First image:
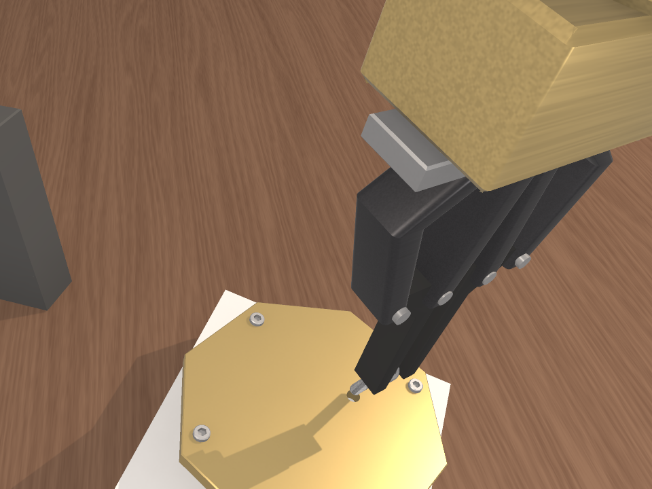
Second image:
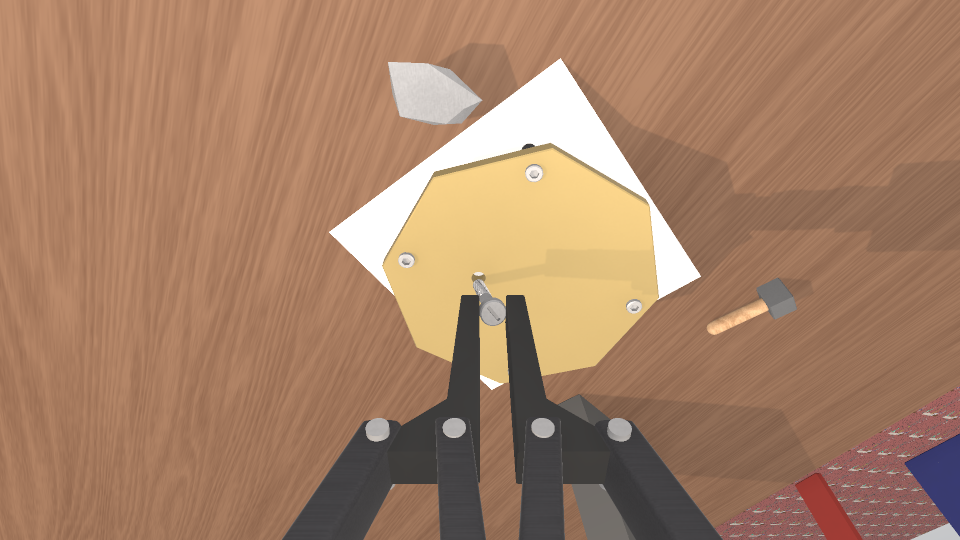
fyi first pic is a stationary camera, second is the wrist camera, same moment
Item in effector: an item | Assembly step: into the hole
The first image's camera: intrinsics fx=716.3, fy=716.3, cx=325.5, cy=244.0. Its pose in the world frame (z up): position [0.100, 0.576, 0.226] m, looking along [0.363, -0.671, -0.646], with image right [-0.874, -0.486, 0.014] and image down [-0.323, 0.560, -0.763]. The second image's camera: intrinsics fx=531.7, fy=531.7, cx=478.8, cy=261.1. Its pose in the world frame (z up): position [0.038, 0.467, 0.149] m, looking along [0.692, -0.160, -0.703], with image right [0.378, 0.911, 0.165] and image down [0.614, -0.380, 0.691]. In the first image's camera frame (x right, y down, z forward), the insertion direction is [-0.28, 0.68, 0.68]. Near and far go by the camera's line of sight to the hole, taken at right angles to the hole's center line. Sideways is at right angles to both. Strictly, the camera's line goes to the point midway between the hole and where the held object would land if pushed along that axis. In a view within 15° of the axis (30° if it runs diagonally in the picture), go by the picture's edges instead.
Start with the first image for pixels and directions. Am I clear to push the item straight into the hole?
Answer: Not yet. Tilt the item's rear end 12° left and 16° away from the camera, pivoting on its tip. Move the item 0.6 mm right. Then push it straight in.
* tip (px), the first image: [355, 389]
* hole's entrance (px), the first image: [353, 395]
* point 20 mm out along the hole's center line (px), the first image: [372, 362]
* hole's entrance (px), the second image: [478, 278]
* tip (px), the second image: [478, 284]
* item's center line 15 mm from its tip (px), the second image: [485, 298]
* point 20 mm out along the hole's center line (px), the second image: [478, 314]
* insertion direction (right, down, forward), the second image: [0.00, -0.53, 0.85]
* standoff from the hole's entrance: 3.1 mm
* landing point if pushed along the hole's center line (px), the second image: [478, 279]
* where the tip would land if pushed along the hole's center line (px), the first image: [352, 394]

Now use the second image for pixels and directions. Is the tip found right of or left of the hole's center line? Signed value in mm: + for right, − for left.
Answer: 0.0

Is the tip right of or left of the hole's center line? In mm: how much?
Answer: 0.0 mm
